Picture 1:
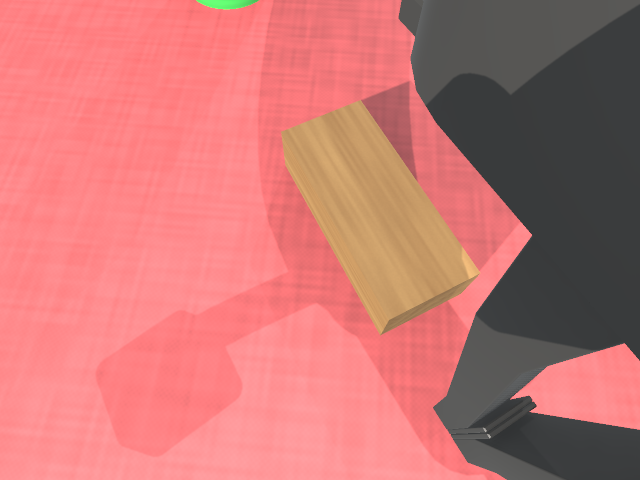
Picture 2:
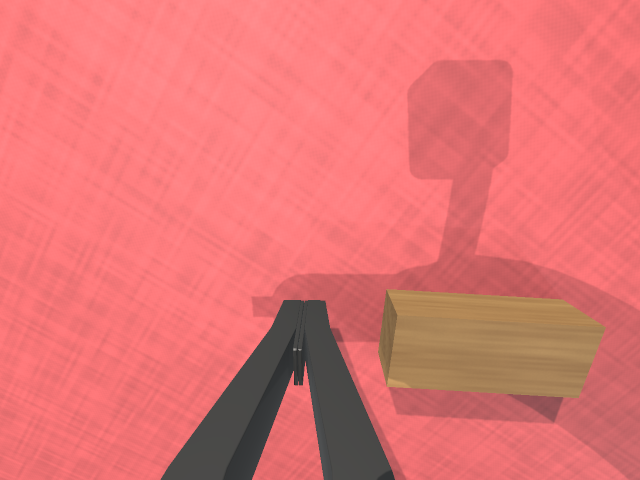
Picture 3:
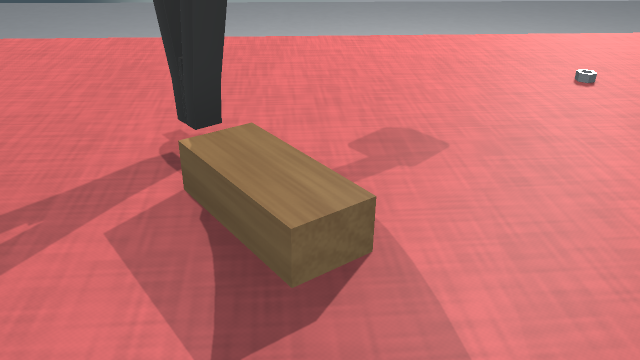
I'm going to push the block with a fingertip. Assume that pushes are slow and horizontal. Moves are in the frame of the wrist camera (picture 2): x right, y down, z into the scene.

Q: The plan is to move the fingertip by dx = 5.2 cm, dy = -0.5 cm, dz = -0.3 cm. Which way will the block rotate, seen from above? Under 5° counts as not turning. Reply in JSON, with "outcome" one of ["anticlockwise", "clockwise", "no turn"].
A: {"outcome": "clockwise"}
